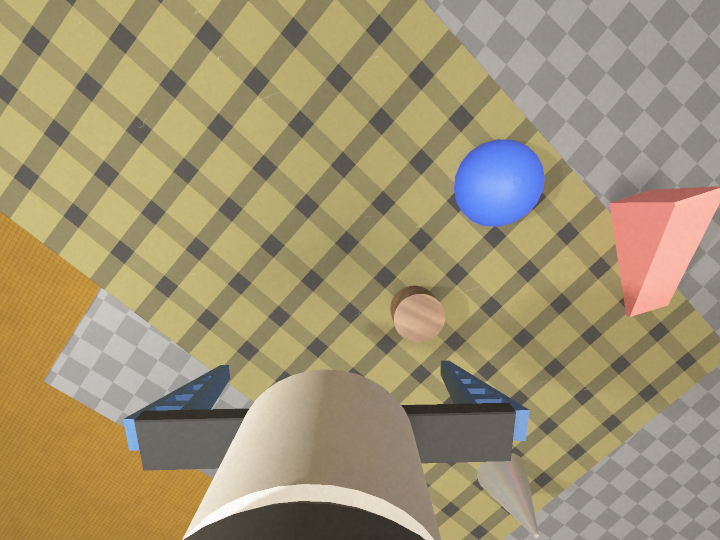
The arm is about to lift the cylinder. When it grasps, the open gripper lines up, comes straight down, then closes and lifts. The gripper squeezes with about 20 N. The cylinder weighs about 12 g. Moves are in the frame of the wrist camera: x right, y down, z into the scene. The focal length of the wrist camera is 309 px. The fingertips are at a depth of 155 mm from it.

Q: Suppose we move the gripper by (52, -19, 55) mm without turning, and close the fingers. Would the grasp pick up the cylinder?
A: Yes.

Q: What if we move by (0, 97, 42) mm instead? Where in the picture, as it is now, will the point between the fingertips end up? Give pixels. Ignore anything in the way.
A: (340, 499)

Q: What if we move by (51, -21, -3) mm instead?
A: (438, 328)

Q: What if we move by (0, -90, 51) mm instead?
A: (342, 210)
